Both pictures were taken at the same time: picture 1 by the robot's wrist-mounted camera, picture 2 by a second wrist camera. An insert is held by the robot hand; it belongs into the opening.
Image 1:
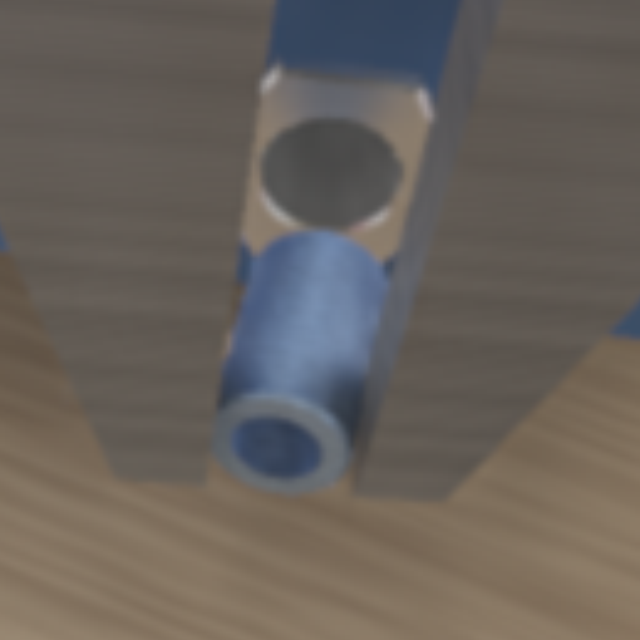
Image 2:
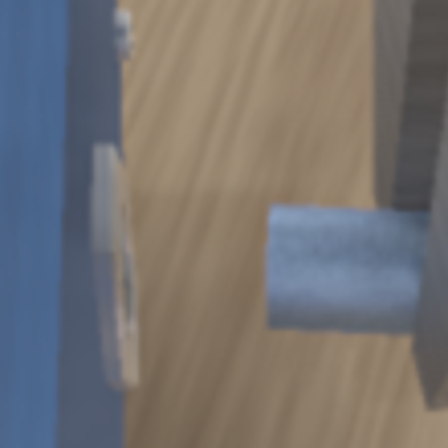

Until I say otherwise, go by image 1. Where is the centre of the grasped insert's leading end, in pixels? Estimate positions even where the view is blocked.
[319, 285]
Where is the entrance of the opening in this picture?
[329, 178]
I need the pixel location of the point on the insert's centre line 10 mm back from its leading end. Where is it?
[295, 377]
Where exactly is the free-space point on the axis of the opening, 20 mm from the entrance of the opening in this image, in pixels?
[312, 358]
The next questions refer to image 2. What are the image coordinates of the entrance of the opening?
[127, 273]
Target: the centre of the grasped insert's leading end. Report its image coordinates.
[269, 267]
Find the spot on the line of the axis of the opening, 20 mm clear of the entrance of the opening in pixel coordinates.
[355, 264]
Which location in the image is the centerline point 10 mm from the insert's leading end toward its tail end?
[382, 273]
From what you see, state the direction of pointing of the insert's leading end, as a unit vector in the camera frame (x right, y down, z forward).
[-1.00, -0.04, -0.04]
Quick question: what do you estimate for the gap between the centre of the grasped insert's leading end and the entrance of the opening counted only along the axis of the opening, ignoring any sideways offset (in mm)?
12.3 mm
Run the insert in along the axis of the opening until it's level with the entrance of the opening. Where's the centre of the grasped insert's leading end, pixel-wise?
[127, 272]
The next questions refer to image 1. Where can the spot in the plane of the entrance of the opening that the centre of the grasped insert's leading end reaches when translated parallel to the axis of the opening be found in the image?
[330, 178]
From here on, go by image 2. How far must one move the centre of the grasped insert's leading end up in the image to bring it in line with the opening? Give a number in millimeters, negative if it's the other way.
0.0
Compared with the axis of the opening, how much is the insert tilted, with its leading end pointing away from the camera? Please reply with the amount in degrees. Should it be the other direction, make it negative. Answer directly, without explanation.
+5
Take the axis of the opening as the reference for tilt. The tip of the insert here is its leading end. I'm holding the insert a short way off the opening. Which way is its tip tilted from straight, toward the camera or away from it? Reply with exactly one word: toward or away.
away
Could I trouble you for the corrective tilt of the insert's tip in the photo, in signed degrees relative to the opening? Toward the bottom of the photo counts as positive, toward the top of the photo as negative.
+5°
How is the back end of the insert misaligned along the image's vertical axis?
Tilted down
